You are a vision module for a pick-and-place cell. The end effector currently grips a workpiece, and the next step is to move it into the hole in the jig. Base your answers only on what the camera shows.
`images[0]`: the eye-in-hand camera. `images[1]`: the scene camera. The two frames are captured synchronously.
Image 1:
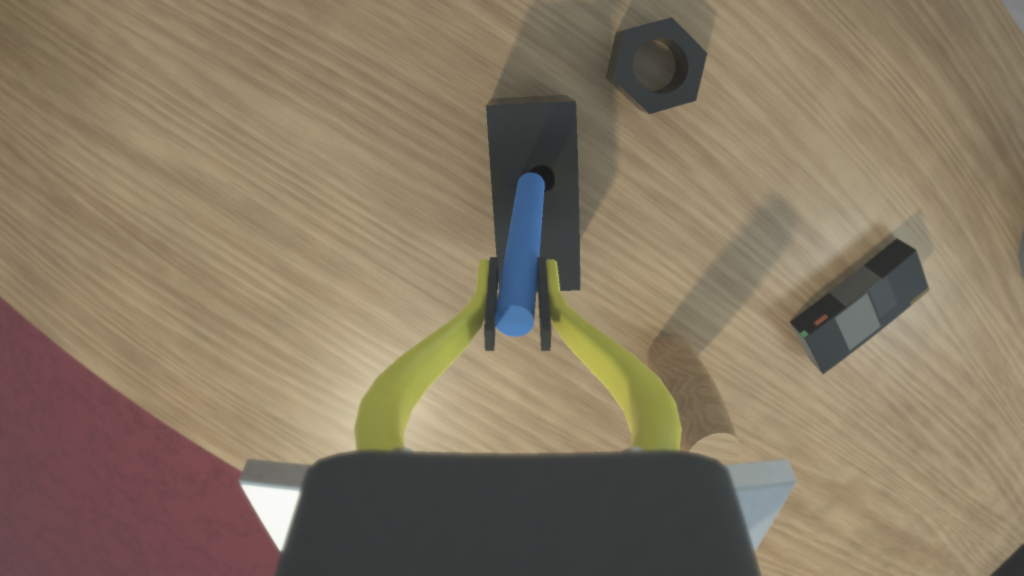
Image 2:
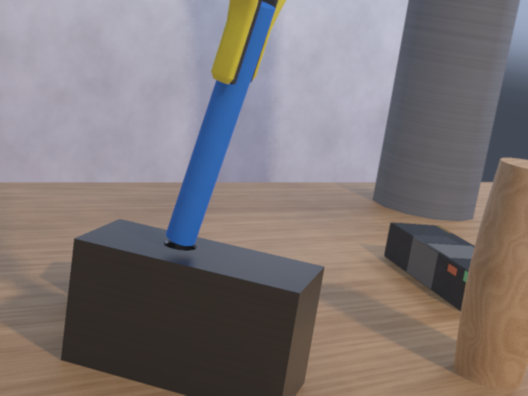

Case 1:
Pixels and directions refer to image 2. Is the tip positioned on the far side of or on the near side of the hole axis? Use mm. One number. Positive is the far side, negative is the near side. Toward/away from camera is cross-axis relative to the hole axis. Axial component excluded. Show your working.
Image 2: tip at (180, 238), hole at (180, 245)
Image 1: tip at (531, 184), hole at (541, 179)
Let g be the gap along the axis, d the offset away from image 2's camera, and s the offset to the right in image 2
s ≈ -0.2 mm
In image 2 it looks 2.4 mm out along the axis: 0.96 g + 0.28 d = 2.4
In image 1 it looks -4.4 mm across the axis (right is positive): 0.98 d + 0.2 s = -4.4
Solving: g = 3.8 mm, d = -4.4 mm
Answer: -4.4

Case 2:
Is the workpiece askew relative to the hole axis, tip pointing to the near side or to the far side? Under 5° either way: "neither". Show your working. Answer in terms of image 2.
If it were straight, the workpiece would be seen about 74° from end-on
It's seen about 66° from end-on
Its back end leans 74 - 66 = 8° to the near side, so its tip points to the far side
Answer: Far side
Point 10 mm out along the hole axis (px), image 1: (542, 184)
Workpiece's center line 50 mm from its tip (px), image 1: (522, 252)
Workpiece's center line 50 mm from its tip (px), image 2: (225, 103)
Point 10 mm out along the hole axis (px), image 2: (184, 217)
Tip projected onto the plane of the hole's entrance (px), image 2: (179, 248)
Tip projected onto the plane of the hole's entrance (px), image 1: (530, 182)
